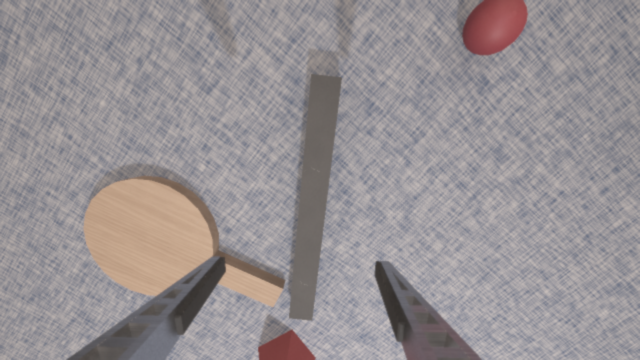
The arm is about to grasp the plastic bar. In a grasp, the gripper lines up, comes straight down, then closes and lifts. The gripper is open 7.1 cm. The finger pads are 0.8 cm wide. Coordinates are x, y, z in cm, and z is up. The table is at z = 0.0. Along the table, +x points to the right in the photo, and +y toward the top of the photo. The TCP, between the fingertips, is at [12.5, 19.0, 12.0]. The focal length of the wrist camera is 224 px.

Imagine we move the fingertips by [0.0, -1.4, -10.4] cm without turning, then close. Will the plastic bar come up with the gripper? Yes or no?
Yes

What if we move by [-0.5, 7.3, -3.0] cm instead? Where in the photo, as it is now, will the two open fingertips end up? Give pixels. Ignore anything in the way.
[227, 109] and [361, 111]

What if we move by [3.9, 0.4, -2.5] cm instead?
[310, 232] and [433, 235]

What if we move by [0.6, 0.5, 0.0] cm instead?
[236, 254] and [387, 258]

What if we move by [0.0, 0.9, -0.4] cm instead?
[228, 242] and [373, 246]

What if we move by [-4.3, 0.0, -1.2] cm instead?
[156, 249] and [288, 253]

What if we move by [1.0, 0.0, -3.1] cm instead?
[264, 233] and [380, 236]

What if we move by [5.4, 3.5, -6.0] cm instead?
[334, 168] and [436, 170]

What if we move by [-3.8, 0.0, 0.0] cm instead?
[146, 263] and [293, 267]
